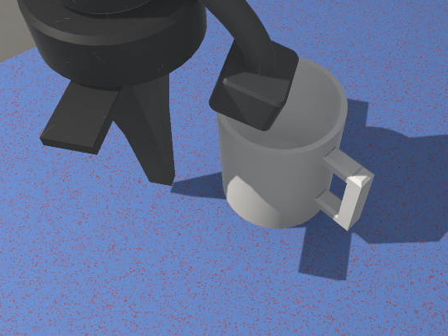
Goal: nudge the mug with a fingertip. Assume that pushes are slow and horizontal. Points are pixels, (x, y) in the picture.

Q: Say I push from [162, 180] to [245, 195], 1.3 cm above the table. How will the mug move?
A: It slides, and turns counterclockwise by about 5° (seen from above).
